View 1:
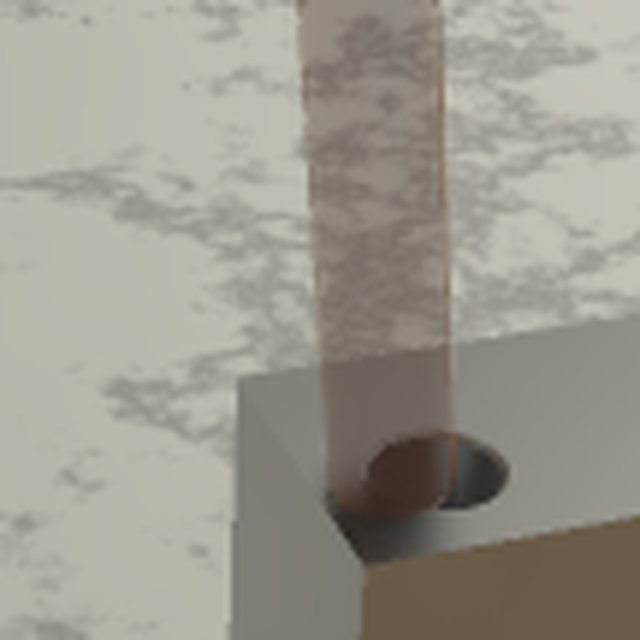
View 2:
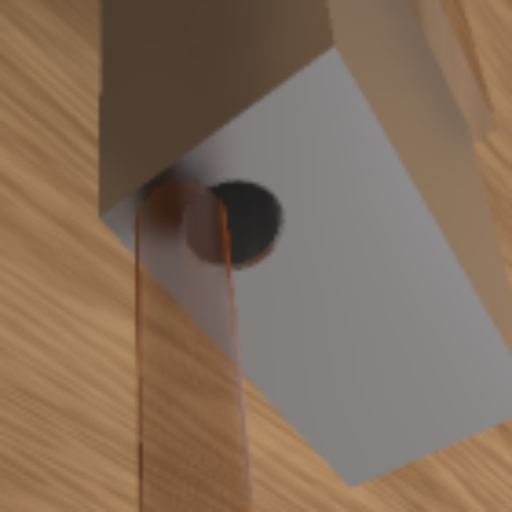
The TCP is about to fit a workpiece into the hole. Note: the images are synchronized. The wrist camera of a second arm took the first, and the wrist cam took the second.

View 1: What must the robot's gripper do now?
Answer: Tilt the workpiece's back end 5.6 deg right, pivoting on its tip. Move the workpiece 4.1 mm right and 6.4 mm away from the camera. Then slide it straight in.
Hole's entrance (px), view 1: (436, 469)
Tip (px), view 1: (391, 488)
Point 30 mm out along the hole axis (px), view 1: (457, 191)
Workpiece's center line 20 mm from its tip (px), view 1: (382, 300)
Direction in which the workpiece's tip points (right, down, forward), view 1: [0.07, 0.87, 0.49]
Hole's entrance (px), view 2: (231, 228)
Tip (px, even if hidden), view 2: (179, 221)
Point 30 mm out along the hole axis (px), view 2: (245, 395)
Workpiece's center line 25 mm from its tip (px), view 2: (186, 344)
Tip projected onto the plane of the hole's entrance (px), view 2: (179, 212)
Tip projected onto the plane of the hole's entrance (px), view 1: (390, 503)
